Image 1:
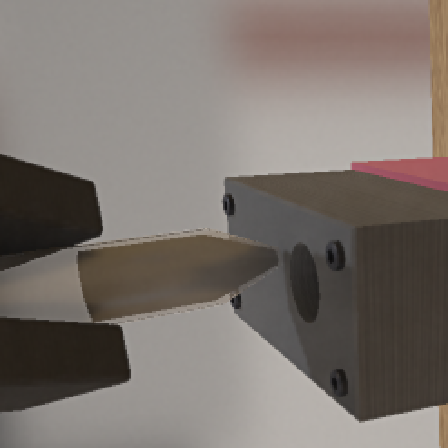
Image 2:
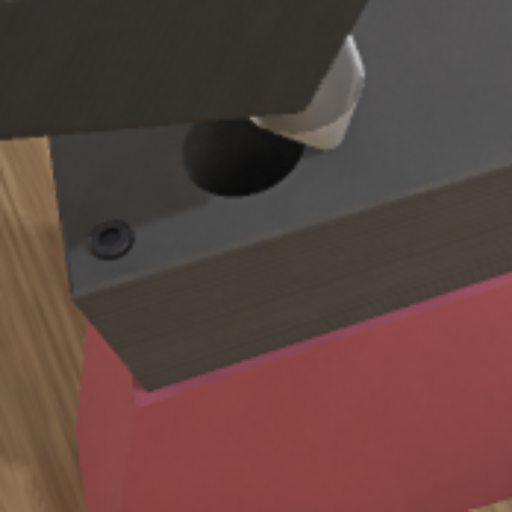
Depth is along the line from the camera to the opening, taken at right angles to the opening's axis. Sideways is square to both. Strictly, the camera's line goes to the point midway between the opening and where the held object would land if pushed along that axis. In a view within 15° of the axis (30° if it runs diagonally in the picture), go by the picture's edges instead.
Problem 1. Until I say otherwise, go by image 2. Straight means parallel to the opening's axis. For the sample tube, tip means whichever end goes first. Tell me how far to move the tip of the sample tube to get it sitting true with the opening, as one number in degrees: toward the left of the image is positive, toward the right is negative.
3°

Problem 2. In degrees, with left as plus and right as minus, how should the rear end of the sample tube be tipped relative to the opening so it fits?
-3°

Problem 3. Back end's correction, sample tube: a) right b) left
a

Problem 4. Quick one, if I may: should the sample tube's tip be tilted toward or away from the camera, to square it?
Away

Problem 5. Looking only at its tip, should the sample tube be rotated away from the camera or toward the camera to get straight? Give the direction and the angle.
Away from the camera, 2°

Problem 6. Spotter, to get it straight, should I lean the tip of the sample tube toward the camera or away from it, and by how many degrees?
Away from the camera, 2°

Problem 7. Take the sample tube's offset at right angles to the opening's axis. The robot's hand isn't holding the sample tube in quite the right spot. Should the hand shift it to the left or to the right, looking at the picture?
It should shift it to the left.
